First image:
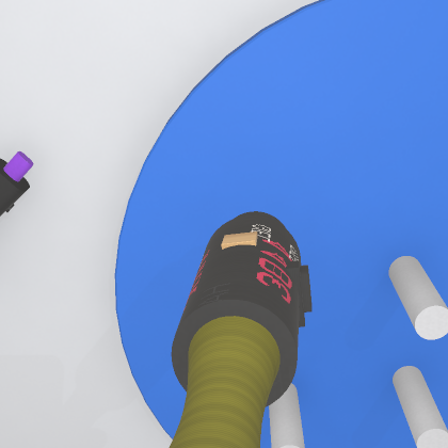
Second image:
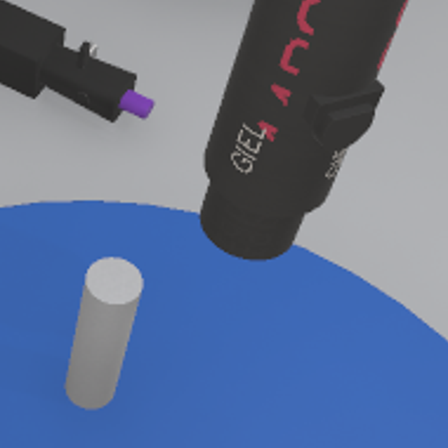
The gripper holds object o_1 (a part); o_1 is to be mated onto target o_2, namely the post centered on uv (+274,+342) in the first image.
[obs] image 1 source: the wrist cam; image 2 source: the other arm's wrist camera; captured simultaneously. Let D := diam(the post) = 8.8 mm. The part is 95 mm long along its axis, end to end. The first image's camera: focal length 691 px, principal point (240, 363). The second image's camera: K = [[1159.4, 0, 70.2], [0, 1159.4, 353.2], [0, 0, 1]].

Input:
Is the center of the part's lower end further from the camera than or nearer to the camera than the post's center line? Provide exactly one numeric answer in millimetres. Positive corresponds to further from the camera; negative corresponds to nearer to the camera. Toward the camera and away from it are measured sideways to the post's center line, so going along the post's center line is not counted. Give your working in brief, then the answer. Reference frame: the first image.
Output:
The first image: leading end at (255, 246), post at (274, 342)
The second image: leading end at (247, 225), post at (114, 280)
Let g be the gap along the axis, d the offset away from the first image's camera, and s the offset to the right in the first image
s ≈ -2.5 mm
In the first image it looks -21.2 mm out along the axis: 0.46 g + 0.89 d + 0.01 s = -21.2
In the second image it looks 13.3 mm out along the axis: 0.59 g - 0.46 d - 0.66 s = 13.3
Solving: g = 0.9 mm, d = -24.2 mm
Answer: -24.2
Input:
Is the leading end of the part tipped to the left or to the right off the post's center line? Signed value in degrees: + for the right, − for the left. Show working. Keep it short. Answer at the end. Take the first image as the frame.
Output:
Leading end at (255, 246)
50 mm back along its center line: (237, 339)
If it were straight, that would be at (261, 356)
The difference has a component of 22.3 px to the left
At about 6.48 px/mm, that's 22.3 / 6.48 = 3.4 mm
Its tail end leans asin(3.4 / 50) = 4° that way, so its leading end points to the right
Answer: 4
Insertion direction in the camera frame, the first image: [0.00, -0.49, 0.87]
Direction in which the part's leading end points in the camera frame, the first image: [0.07, -0.44, 0.90]
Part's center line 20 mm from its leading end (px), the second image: (281, 130)
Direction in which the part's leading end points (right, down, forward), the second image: [-0.13, 0.60, 0.79]
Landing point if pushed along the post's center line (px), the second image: (245, 228)
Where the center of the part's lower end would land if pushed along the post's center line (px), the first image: (255, 245)
